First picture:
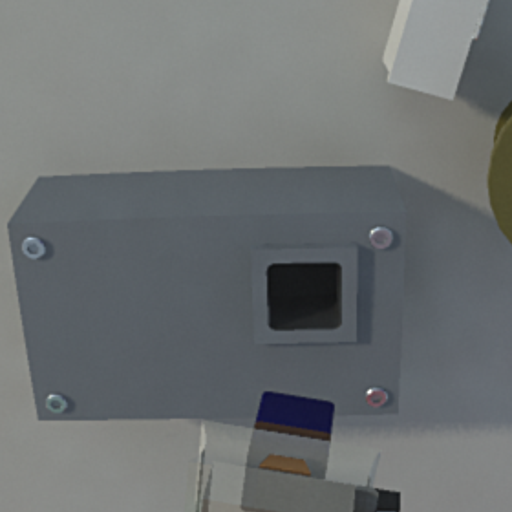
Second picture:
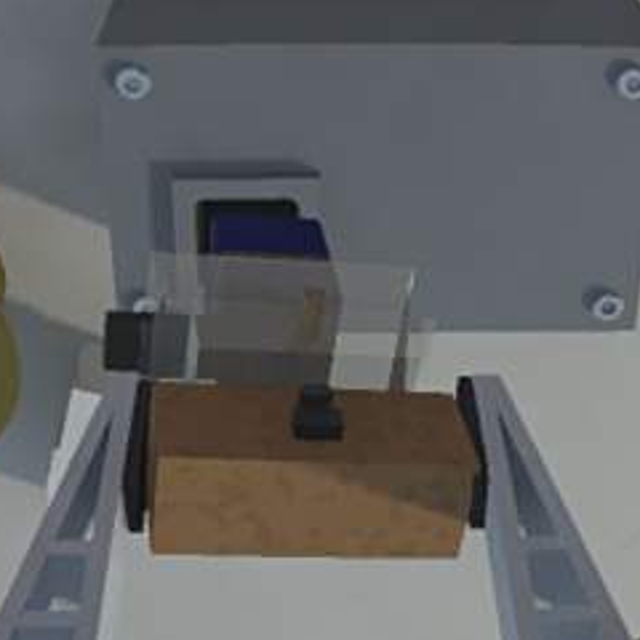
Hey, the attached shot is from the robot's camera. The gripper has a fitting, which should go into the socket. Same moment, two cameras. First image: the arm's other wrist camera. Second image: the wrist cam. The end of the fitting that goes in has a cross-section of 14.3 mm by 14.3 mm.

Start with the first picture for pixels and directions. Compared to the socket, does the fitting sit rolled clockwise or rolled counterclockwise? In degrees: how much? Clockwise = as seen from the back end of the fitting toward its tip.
8° clockwise
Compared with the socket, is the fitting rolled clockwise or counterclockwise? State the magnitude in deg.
8° clockwise
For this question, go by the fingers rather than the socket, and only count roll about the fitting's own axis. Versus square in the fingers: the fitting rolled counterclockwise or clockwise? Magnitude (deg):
8° clockwise
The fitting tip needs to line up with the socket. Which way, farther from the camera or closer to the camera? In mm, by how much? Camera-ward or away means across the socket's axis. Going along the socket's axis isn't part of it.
13.7 mm closer
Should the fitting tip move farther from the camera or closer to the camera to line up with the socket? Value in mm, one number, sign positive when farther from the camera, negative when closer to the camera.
-13.7
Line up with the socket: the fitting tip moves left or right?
right
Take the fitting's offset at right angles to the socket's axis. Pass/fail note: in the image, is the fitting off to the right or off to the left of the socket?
Off to the left
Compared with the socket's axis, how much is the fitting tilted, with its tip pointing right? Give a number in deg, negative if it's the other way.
7
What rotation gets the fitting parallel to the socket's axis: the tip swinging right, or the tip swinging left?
left
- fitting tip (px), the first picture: x=294, y=424
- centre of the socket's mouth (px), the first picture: x=304, y=296
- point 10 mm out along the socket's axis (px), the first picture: x=306, y=317
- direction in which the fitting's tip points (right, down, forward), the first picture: [0.14, -0.49, 0.86]
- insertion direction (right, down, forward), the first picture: [0.01, -0.48, 0.88]
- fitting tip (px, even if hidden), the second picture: x=260, y=260
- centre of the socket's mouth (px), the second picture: x=247, y=244
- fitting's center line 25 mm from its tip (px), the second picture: x=282, y=361
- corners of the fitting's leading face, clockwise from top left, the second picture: x=215, y=212, x=317, y=218, x=304, y=307, x=205, y=302
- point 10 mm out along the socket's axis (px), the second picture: x=245, y=277
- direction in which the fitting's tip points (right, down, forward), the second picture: [-0.15, -0.53, 0.84]
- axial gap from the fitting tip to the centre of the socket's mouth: 29.2 mm
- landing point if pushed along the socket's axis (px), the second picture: x=265, y=164
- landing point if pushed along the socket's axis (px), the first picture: x=291, y=353
